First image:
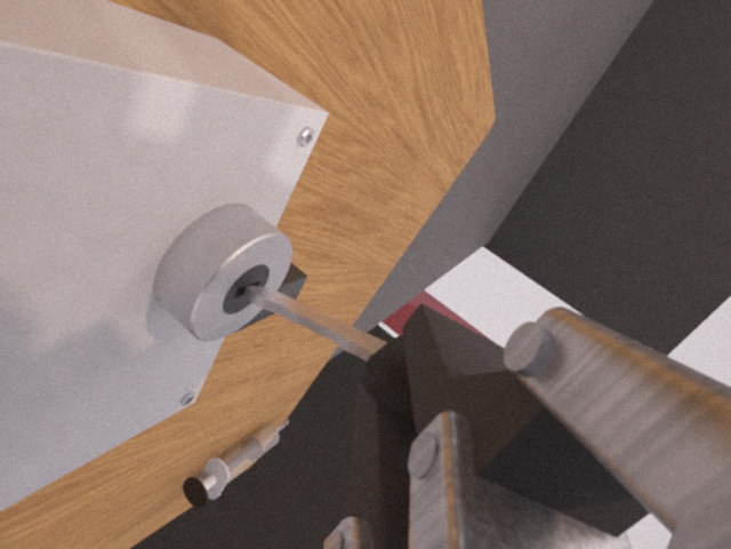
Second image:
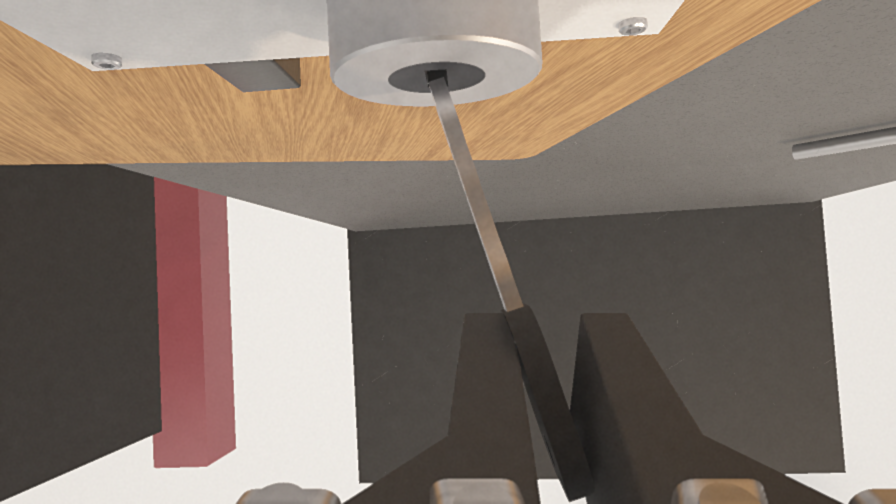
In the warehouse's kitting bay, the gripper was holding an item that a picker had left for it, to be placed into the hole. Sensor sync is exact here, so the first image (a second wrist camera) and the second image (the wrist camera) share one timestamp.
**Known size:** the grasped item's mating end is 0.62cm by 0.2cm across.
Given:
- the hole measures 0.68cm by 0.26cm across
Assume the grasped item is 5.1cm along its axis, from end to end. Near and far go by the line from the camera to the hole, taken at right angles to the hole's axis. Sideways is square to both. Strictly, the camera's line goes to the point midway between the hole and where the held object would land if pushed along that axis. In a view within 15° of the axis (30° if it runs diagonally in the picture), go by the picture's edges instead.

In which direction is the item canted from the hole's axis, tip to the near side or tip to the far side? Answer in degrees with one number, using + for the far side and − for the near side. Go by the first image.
+9.3

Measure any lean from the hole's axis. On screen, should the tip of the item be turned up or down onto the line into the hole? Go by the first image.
up

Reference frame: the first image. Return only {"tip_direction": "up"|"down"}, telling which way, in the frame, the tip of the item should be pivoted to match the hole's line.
{"tip_direction": "up"}

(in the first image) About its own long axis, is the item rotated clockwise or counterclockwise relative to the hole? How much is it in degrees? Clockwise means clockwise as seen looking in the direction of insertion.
Counterclockwise, 0.2°
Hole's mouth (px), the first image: (246, 289)
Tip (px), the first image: (248, 291)
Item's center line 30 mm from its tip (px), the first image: (382, 355)
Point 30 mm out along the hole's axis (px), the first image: (364, 389)
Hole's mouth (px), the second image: (436, 78)
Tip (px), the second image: (436, 81)
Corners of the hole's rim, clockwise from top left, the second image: (424, 70), (446, 68), (448, 85), (427, 87)
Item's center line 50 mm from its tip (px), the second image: (569, 469)
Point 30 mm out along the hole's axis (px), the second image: (450, 320)
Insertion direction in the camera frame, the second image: [-0.06, -1.00, 0.05]
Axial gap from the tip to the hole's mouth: 0.000 m
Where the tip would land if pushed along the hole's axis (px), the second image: (436, 78)
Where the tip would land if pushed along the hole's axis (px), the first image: (246, 289)
